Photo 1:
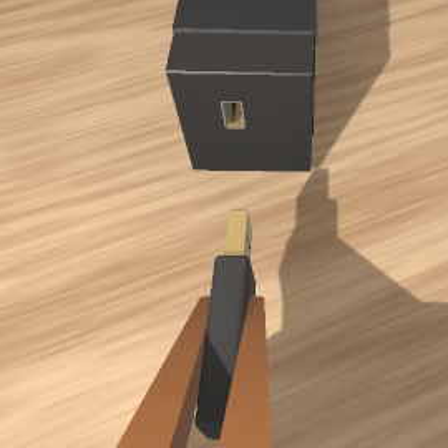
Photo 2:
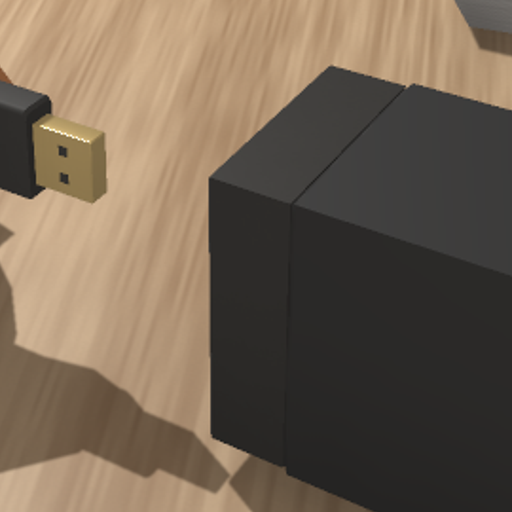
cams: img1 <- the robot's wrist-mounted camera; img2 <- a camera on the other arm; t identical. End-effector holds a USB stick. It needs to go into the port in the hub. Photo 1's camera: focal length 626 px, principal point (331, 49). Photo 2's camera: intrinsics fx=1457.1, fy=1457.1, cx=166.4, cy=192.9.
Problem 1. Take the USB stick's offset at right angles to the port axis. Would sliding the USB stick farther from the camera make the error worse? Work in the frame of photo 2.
No
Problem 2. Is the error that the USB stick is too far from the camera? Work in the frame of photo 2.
No
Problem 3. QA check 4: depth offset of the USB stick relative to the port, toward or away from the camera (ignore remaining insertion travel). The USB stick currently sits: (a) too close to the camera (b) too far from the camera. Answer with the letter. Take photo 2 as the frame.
a
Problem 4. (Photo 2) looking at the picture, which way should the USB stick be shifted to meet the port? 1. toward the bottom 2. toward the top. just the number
2
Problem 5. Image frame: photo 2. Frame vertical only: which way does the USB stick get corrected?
Toward the top
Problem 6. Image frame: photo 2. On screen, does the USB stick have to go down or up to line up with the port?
Up
